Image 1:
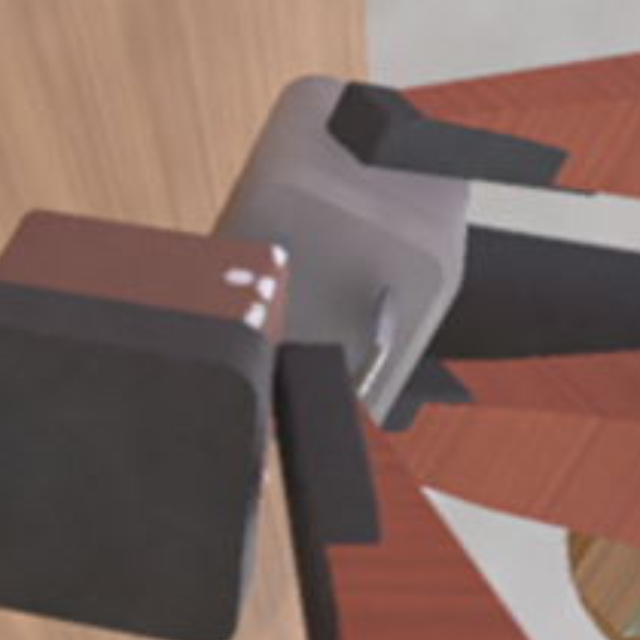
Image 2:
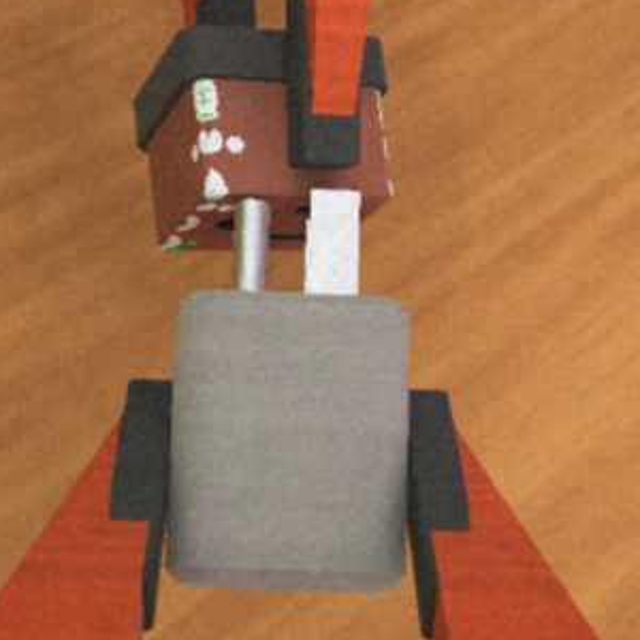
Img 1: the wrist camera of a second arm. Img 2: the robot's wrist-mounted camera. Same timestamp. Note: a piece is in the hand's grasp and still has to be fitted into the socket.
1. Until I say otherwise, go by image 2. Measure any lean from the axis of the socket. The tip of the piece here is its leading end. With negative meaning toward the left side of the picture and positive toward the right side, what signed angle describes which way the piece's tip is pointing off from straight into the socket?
+8°
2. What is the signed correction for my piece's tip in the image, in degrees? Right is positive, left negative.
-8°
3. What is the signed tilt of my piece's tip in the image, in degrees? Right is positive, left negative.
8°
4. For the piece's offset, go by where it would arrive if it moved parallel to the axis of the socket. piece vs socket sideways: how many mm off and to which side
4 mm, right
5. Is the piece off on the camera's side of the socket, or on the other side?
the camera's side
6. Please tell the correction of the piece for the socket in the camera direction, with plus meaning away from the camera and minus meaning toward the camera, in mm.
+14 mm
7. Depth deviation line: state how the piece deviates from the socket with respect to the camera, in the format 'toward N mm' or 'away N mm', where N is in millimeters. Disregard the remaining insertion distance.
toward 14 mm
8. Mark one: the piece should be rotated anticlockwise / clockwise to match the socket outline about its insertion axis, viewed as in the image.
clockwise
